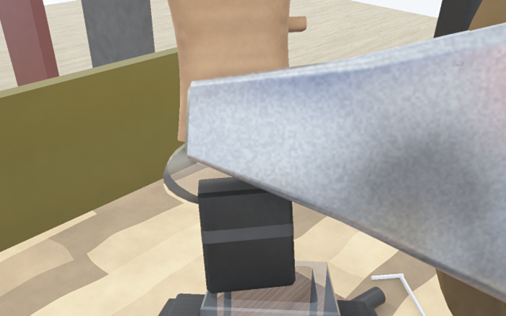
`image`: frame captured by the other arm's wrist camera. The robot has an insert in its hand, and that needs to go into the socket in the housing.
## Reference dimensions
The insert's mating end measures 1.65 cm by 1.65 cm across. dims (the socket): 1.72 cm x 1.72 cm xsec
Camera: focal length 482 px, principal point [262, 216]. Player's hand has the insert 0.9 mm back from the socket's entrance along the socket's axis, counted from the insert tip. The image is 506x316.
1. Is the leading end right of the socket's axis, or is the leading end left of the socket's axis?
left
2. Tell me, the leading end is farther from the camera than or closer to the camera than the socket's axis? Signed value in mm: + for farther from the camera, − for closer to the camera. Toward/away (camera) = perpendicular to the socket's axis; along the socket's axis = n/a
1
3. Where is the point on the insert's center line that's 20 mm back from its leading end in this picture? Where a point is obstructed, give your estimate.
[241, 174]
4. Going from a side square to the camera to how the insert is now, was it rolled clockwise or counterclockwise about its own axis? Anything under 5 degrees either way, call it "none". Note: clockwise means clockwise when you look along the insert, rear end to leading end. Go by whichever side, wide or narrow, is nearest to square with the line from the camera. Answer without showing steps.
none
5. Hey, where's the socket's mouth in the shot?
[271, 281]
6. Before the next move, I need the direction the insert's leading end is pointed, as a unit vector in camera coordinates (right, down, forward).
[0.06, 0.96, 0.28]
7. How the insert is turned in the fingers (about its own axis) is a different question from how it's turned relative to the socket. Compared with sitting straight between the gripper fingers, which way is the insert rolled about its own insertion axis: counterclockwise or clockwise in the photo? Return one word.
counterclockwise
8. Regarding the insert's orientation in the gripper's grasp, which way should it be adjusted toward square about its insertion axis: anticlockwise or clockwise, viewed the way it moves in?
Clockwise
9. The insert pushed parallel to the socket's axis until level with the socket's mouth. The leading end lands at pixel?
[248, 277]
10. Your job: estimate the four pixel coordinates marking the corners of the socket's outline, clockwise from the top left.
[231, 263], [312, 266], [318, 303], [222, 299]
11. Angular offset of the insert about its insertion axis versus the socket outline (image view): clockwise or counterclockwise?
counterclockwise
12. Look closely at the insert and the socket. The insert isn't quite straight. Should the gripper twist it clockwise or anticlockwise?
clockwise
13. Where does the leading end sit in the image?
[248, 273]
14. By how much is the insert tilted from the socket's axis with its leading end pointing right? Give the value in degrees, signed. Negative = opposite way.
5
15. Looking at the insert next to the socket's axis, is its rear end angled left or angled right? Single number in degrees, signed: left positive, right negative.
5
